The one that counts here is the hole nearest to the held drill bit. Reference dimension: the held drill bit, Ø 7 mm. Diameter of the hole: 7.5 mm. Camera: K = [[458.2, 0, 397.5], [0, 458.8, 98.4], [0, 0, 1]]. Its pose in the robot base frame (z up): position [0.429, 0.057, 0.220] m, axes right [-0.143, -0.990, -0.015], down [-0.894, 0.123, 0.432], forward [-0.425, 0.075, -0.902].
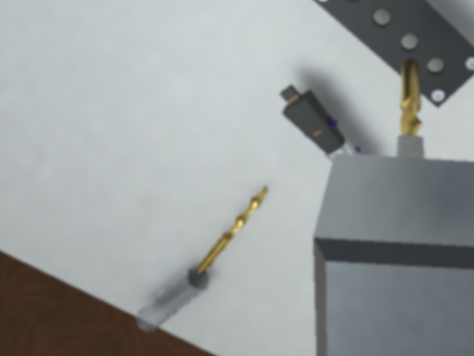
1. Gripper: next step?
It's lined up and straight, so push it straight in.
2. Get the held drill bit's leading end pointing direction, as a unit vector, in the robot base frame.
[0.00, 0.00, -1.00]
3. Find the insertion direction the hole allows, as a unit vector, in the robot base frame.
[0.00, 0.00, -1.00]
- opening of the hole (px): (409, 42)
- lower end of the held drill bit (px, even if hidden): (410, 66)
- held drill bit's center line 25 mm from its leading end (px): (410, 92)
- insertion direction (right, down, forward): [0.02, -0.43, 0.90]
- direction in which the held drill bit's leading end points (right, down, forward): [0.02, -0.43, 0.90]
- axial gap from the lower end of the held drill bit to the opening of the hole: 28.9 mm
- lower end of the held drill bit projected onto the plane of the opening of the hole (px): (409, 42)
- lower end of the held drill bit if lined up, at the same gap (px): (410, 66)
